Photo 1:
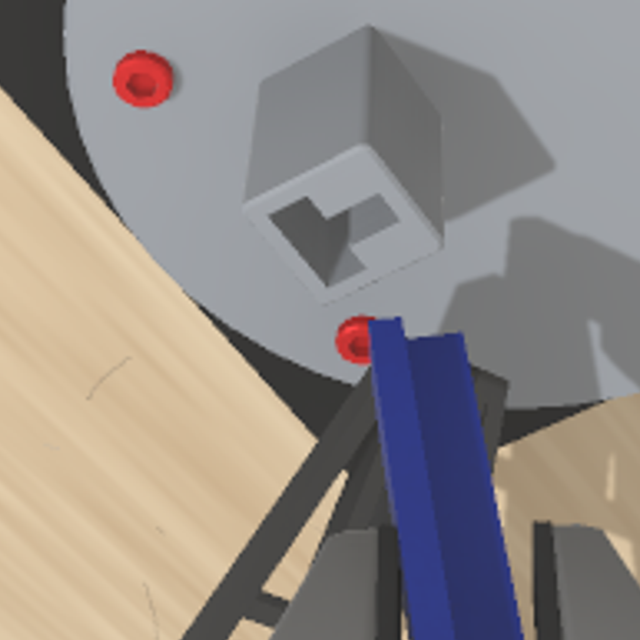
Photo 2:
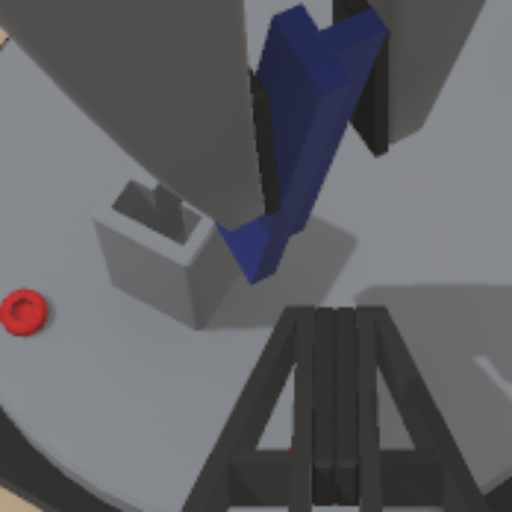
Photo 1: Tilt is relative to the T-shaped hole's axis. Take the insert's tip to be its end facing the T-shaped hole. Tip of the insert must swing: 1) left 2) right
2

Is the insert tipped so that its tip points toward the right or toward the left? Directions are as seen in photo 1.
Its tip points toward the left.

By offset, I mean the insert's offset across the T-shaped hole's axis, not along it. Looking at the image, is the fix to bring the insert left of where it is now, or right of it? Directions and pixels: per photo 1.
The fix is to bring it left.

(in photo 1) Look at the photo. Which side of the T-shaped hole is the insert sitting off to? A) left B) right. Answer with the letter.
B

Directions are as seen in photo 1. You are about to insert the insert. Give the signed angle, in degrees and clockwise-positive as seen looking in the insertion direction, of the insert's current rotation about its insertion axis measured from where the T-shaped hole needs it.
+30°

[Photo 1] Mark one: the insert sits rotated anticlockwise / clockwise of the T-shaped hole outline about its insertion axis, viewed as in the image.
clockwise

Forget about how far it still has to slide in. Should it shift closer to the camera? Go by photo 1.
Yes

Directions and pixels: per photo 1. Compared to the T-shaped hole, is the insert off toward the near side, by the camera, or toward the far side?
Toward the far side, 10.9 mm.

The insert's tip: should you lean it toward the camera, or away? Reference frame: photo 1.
away
